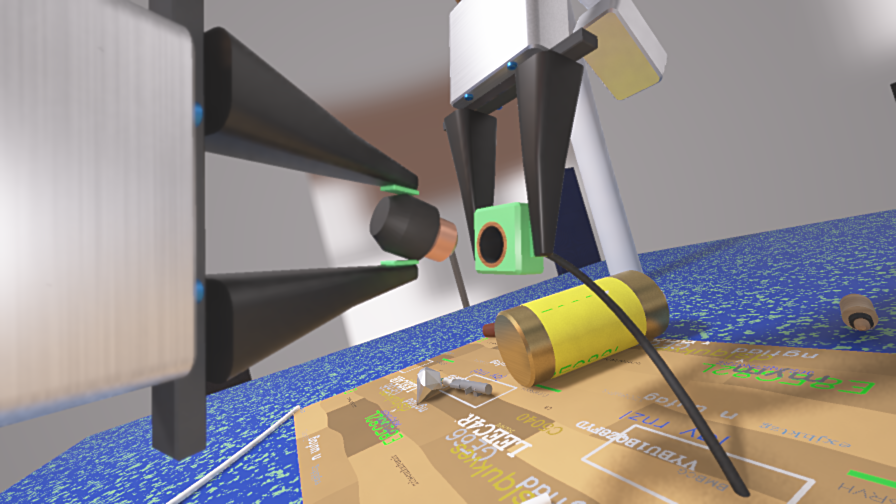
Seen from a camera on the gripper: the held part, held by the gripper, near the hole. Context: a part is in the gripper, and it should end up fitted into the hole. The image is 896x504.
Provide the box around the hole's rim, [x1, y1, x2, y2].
[479, 225, 503, 263]
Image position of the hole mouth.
[491, 244]
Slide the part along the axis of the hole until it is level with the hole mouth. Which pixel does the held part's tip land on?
[496, 244]
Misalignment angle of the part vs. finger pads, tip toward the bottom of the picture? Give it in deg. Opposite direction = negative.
18
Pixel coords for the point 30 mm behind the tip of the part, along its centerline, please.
[389, 220]
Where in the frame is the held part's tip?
[448, 244]
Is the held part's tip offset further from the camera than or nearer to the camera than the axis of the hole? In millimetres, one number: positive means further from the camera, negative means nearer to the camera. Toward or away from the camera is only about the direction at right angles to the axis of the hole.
-4.2
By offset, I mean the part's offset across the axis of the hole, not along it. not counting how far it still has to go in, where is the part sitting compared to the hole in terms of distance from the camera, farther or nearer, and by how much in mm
nearer, 4.2 mm
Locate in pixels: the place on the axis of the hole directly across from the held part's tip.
[443, 244]
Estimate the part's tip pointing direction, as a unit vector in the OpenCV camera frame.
[0.79, 0.31, 0.53]
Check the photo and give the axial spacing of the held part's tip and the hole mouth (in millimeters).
27.7 mm
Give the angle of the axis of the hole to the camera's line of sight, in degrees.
50°
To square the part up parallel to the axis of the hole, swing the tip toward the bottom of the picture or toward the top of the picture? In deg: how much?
up, 18°
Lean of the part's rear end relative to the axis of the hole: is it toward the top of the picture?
yes
